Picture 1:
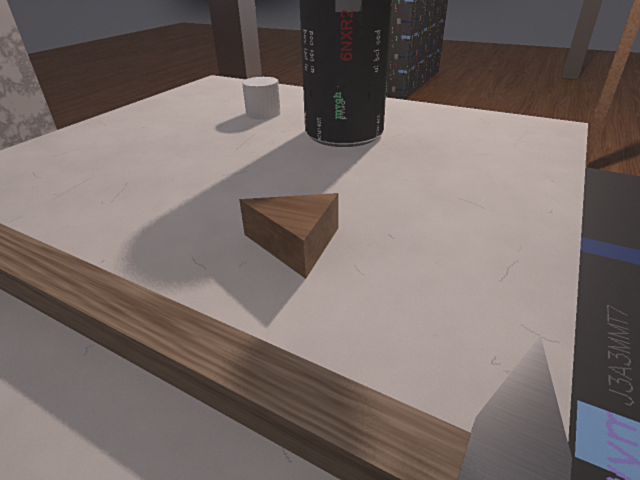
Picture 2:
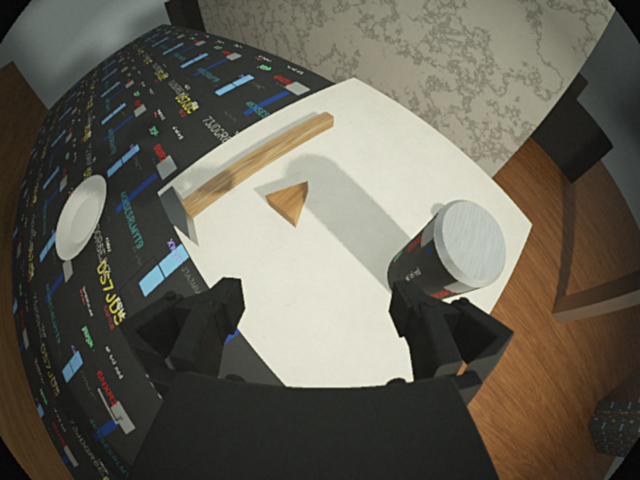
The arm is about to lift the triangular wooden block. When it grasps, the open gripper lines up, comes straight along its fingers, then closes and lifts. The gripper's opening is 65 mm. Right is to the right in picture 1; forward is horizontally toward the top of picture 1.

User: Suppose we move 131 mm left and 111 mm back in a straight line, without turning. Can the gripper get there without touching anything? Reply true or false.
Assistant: true
